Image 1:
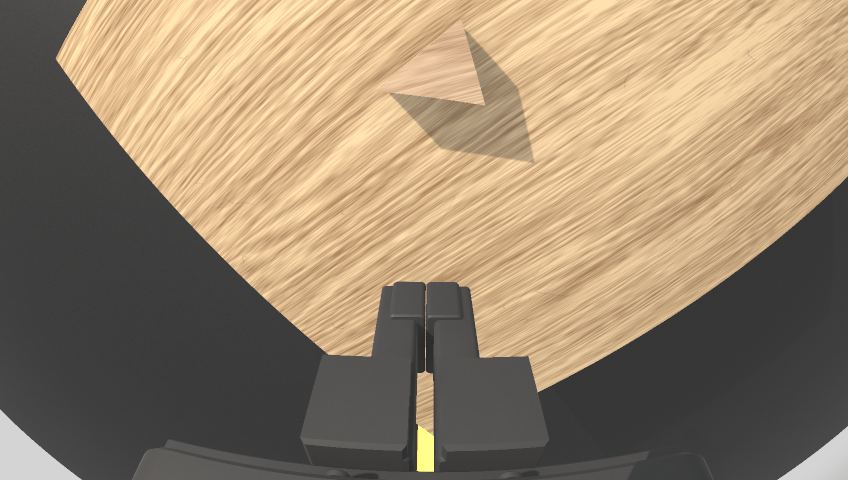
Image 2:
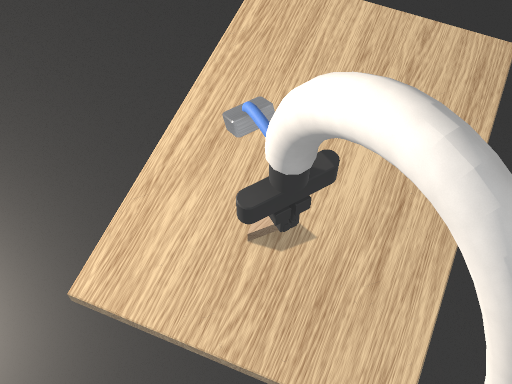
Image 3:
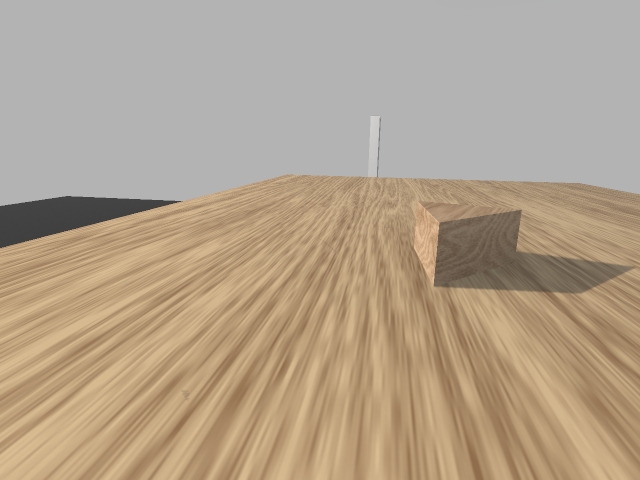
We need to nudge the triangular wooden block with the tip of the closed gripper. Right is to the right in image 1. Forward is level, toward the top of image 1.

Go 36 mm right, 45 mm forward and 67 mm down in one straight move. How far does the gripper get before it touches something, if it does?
All the way
